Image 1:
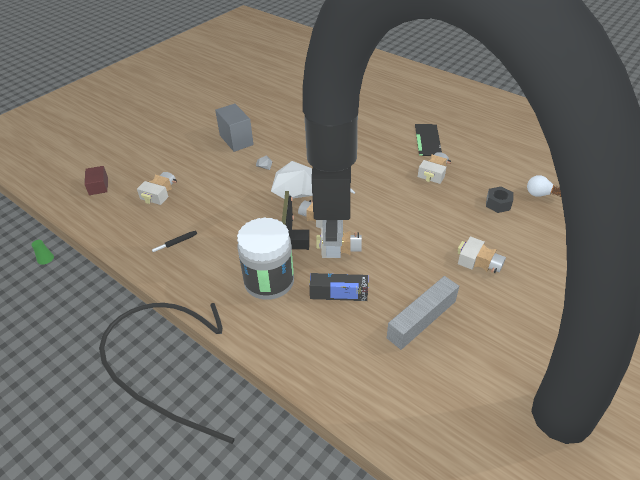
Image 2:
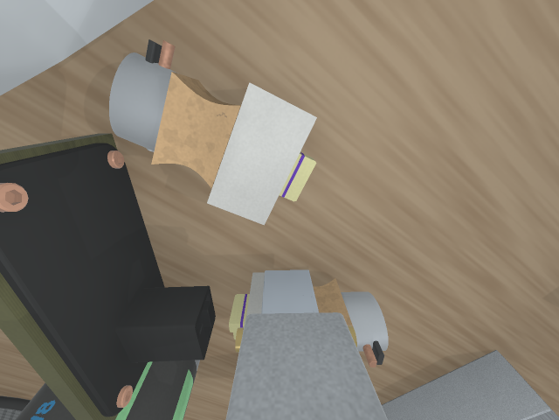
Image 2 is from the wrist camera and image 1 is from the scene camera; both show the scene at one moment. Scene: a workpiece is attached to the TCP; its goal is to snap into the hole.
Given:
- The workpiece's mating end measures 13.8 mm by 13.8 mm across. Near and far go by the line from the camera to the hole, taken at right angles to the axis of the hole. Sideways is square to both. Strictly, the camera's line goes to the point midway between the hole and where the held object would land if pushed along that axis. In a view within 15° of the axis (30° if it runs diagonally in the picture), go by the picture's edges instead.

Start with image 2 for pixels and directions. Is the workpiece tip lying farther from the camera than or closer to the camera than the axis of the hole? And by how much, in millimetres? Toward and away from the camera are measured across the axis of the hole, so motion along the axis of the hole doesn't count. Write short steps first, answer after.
Image 2: tip at [233, 321], hole at [206, 320]
Image 1: tip at [316, 242], hole at [309, 239]
Let g be the gap along the axis, d the offset away from image 2's camera, and s the offset downward in image 2
s ≈ 0.4 mm
In image 2 it looks 9.9 mm out along the axis: 0.96 g + 0.28 d = 9.9
In image 1 it looks 3.8 mm across the axis (down is positive): 0.99 d - 0.12 s = 3.8
Solving: g = 9.2 mm, d = 3.9 mm
=> farther, 3.9 mm

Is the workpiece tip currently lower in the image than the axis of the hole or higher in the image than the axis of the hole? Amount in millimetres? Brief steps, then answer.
Tip at [233, 321], hole at [206, 320]
Gap along the axis ≈ 9.2 mm
Pushed straight in, it lands at [209, 322]
Its miss has a component of 1.2 px down in the image
Scale that way ≈ 2.98 px/mm
Offset = 1.2 / 2.98 = 0.4 mm
=> lower, 0.4 mm
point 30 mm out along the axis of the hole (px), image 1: [333, 239]
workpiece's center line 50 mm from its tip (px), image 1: [357, 243]
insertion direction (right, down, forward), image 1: [-1.00, -0.01, 0.03]
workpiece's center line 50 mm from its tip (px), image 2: [362, 319]
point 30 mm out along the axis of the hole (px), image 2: [287, 318]
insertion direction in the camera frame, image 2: [-1.00, 0.03, -0.02]
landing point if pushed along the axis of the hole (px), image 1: [309, 242]

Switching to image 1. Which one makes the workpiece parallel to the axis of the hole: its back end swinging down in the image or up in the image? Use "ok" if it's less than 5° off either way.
ok

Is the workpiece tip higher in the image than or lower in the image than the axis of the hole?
lower

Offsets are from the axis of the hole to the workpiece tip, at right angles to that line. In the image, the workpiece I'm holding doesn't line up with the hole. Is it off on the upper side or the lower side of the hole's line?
lower
